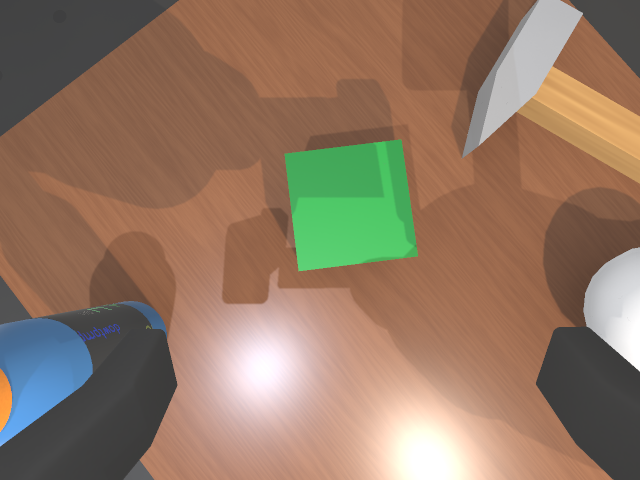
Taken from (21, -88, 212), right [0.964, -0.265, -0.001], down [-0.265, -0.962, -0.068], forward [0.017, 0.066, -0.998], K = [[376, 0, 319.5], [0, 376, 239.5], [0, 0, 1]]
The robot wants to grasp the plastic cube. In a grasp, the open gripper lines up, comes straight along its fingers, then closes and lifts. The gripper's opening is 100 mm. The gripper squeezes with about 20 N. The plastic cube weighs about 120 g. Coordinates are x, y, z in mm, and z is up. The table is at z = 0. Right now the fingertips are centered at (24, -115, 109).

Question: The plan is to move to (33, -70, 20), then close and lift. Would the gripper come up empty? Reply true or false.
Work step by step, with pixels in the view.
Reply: Open fingertips: (236, 227) and (431, 226)
Their height above the table: 20 mm
Way in: clear.
The fingers overlap it by 38 mm from their tips.
Width at the pads: 51 mm
Once gripped, the pads press on it head-on.
Weight: about 120 g
Center of mass: (346, 212)
The pads can hold that.
Answer: false

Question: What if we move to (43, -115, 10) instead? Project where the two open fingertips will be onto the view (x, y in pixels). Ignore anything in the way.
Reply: (279, 303) and (467, 302)

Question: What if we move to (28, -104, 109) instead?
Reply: (178, 315) and (548, 313)

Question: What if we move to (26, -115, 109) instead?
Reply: (178, 358) and (550, 356)

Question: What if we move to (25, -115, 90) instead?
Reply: (198, 344) and (513, 342)

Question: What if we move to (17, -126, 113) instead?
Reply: (150, 415) and (541, 413)

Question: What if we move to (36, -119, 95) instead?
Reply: (232, 353) and (560, 351)
